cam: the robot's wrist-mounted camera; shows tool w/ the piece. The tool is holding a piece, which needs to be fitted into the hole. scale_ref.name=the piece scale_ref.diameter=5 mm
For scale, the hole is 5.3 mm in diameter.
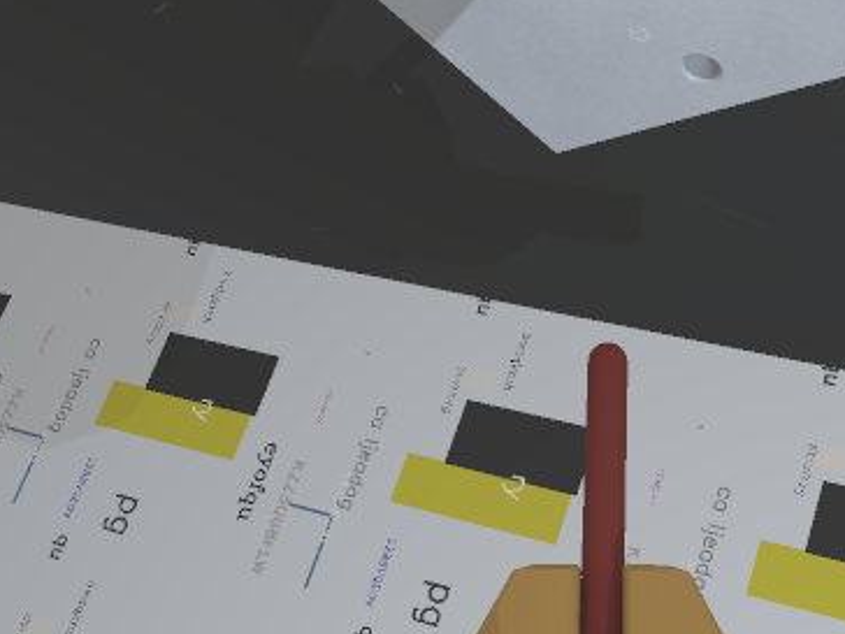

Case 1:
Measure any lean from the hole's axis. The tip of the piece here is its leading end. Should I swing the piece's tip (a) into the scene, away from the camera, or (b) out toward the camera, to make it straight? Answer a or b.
b

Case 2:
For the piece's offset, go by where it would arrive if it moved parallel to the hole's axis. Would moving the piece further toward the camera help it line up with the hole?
No

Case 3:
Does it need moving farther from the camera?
Yes.

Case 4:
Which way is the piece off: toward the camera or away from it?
Toward the camera, 2.0 mm.

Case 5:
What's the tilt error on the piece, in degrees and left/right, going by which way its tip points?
15° left

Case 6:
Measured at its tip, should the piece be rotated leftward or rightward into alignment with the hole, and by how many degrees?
Rightward, 15°
